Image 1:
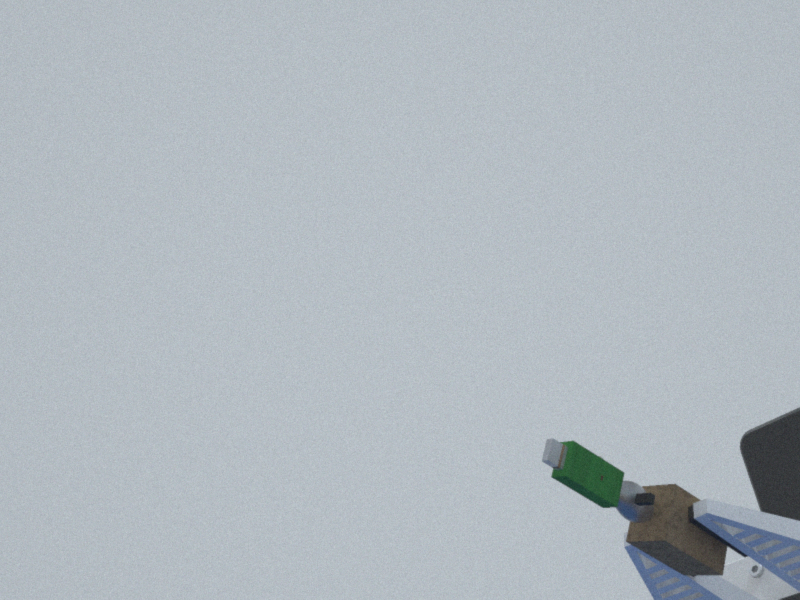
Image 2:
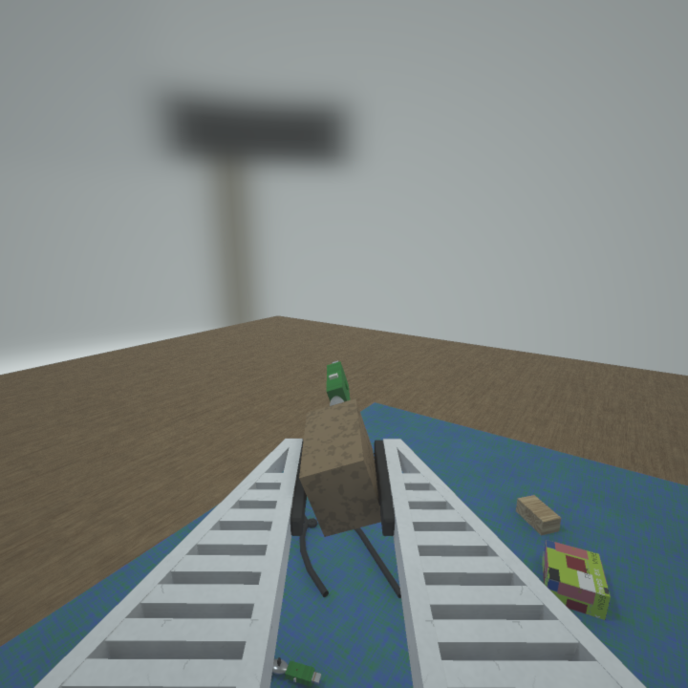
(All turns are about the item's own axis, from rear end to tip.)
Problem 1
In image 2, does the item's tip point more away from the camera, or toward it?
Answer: away
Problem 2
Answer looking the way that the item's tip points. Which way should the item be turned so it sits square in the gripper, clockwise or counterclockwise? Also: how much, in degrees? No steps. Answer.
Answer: clockwise, 17 degrees
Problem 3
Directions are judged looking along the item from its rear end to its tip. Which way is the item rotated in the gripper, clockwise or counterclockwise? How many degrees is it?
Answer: counterclockwise, 17 degrees
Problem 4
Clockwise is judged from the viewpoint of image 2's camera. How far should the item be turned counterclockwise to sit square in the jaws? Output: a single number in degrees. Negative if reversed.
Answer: -17
